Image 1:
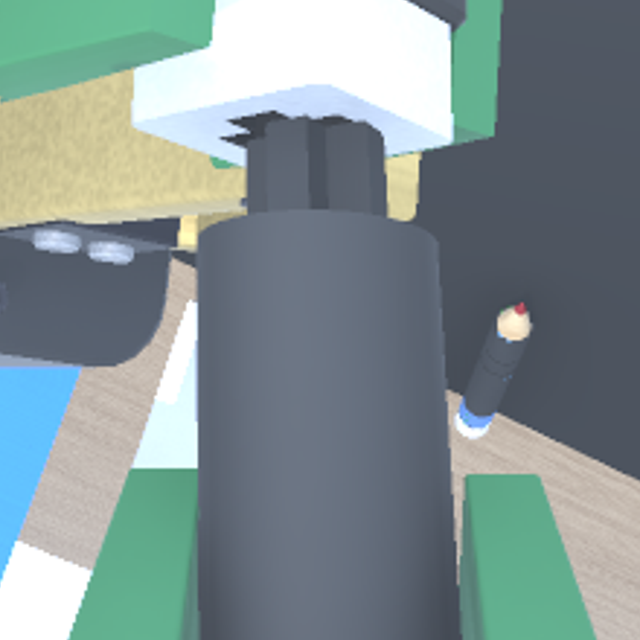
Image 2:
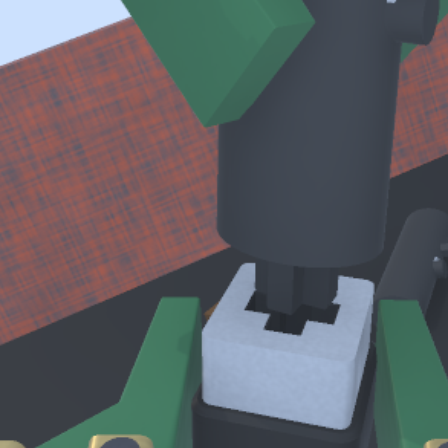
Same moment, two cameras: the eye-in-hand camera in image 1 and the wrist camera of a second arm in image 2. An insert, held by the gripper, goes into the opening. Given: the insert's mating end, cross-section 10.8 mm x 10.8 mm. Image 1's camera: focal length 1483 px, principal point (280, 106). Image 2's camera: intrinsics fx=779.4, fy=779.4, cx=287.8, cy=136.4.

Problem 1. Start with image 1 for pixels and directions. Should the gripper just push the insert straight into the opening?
Not yet. Tilt the insert's tail end 2 degrees left, pivoting on its tip. Roll it 11 degrees counterclockwise, as seen from its tail end. Shift the insert 1.7 mm left and 1.4 mm away from the camera. Then guide it straight in.
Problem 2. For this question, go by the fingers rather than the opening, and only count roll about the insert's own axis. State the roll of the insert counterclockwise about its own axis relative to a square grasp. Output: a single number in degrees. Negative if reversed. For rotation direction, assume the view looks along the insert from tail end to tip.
24
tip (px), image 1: (314, 136)
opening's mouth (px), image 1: (294, 133)
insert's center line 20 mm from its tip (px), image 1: (323, 383)
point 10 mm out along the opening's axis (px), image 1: (292, 253)
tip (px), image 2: (295, 294)
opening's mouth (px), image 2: (292, 307)
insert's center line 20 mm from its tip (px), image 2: (302, 157)
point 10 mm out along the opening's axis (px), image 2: (295, 241)
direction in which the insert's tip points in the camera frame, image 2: [-0.04, 0.95, 0.31]
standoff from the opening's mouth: 0.6 mm
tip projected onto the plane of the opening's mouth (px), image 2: (295, 298)
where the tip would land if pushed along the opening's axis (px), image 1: (314, 129)
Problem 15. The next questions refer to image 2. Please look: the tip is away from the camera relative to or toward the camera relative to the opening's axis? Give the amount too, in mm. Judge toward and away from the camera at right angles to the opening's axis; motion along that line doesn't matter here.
2.1 mm away
